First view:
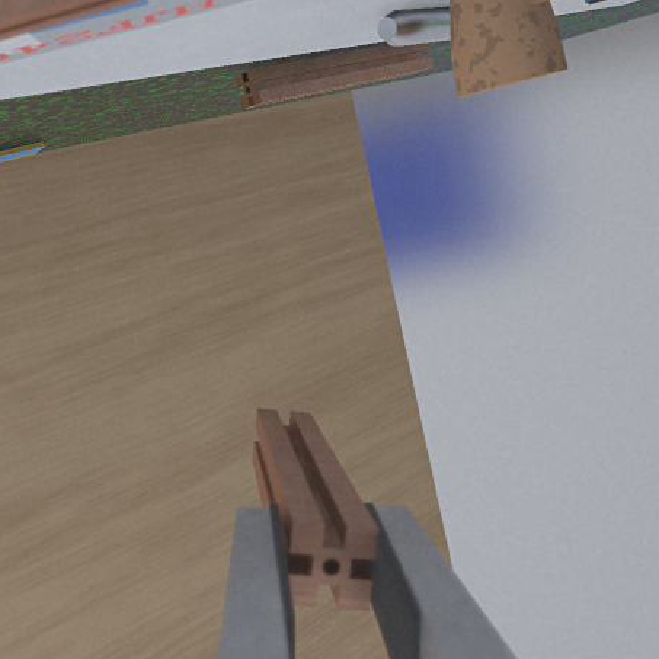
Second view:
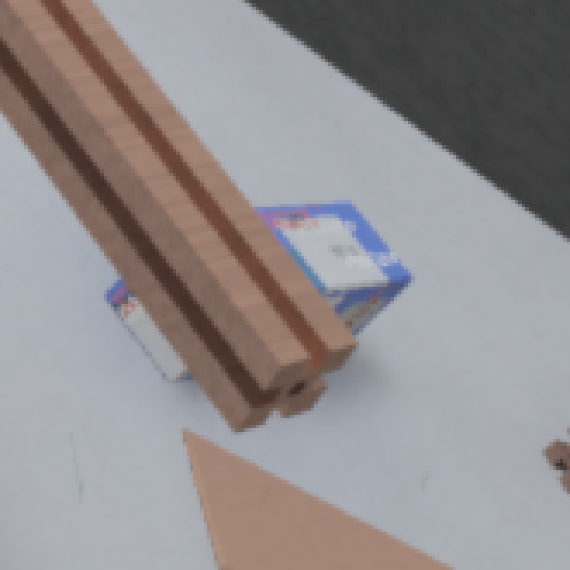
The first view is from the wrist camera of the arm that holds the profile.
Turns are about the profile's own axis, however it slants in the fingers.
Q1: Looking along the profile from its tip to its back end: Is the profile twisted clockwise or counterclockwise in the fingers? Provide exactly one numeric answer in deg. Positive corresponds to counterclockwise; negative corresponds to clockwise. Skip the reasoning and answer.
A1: 6
